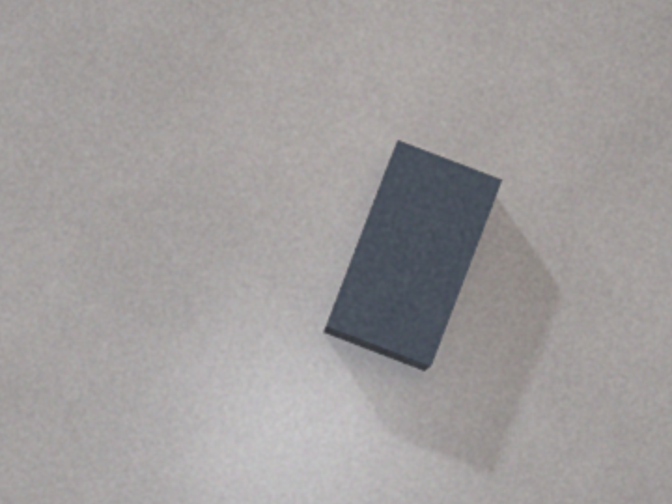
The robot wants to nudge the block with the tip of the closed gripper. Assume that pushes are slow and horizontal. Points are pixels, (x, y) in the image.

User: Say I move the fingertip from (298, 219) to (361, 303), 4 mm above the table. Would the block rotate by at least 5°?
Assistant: Yes.

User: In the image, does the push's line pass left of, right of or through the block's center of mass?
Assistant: Left of it

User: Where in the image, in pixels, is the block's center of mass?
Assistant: (411, 257)

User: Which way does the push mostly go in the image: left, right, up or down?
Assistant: down
